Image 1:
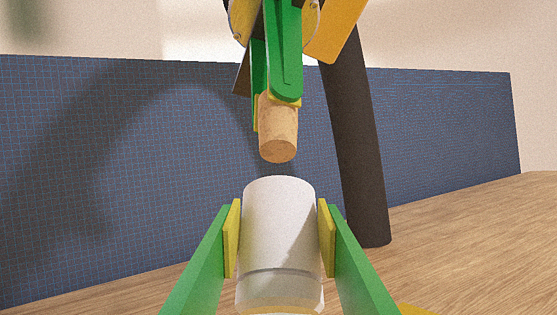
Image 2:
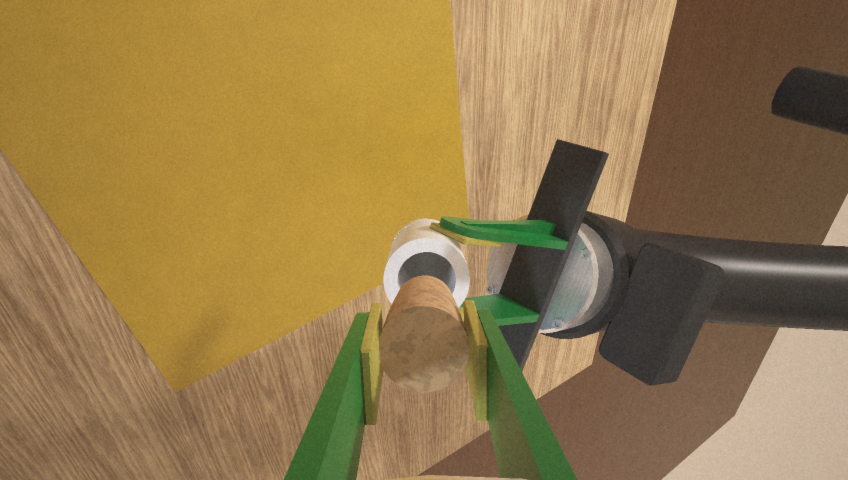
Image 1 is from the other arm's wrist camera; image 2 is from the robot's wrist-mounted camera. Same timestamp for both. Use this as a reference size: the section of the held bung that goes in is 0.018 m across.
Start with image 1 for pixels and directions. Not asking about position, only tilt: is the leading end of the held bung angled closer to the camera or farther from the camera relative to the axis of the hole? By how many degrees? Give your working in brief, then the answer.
Leading end at [277, 151]
20 mm back along its center line: [277, 118]
If it were straight, that would be at [277, 117]
The difference has a component of 0.5 px farther from the camera
At about 1.54 px/mm, that's 0.5 / 1.54 = 0.3 mm
Its tail end leans asin(0.3 / 20) = 1° that way, so its leading end points closer to the camera
Answer: 1 deg closer
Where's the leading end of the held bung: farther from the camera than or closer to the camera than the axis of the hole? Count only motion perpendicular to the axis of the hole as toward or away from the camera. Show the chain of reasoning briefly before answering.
Image 1: leading end at [277, 151], hole at [279, 195]
Image 2: leading end at [424, 303], hole at [426, 280]
Let g be the gap along the axis, d the offset away from image 1's camera, and s the offset to the right in image 1
s ≈ -0.5 mm
In image 1 it looks 18.2 mm out along the axis: 0.86 g - 0.51 d = 18.2
In image 2 it looks -0.8 mm across the axis (right is positive): -0.94 d + 0.35 s = -0.8
Solving: g = 21.6 mm, d = 0.7 mm
Answer: farther
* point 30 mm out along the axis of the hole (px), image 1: [278, 135]
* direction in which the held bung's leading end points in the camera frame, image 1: [0.00, 0.79, -0.62]
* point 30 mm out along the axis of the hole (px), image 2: [428, 313]
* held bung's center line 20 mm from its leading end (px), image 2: [424, 331]
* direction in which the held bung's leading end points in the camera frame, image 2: [0.01, -0.19, 0.98]
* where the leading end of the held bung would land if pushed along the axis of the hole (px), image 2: [424, 281]
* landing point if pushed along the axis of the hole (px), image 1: [277, 196]
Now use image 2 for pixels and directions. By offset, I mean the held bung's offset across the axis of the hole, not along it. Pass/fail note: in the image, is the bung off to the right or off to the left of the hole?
Off to the left
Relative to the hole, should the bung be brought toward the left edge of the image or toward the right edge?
It should be brought toward the right edge.
